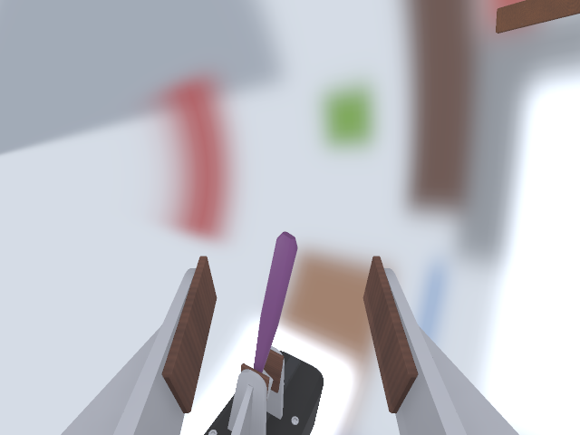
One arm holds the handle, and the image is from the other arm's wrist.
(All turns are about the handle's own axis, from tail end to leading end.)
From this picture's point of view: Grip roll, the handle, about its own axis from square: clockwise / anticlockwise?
Clockwise
